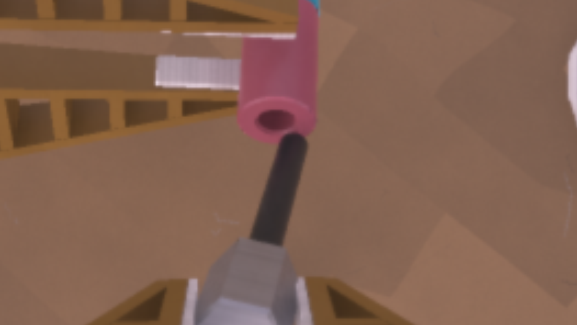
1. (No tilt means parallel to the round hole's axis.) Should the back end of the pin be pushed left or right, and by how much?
Right, 6°
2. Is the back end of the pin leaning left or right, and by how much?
Left, 6°
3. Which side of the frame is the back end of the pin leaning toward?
Left
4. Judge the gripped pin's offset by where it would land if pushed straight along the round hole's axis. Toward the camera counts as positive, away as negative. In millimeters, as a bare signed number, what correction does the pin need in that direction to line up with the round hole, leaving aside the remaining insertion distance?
3.9
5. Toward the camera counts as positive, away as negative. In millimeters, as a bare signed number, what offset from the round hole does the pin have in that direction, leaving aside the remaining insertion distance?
-3.9
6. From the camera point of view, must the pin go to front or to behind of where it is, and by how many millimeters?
To front, 3.9 mm
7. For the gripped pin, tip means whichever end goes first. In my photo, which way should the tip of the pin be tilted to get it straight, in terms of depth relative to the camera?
Toward the camera
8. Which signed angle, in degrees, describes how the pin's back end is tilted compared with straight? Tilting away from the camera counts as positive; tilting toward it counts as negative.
-30°
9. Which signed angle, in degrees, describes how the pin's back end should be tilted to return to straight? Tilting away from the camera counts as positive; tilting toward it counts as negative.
+30°
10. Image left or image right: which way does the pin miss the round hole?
Image right
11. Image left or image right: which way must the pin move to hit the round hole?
Image left
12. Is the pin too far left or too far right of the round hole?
right
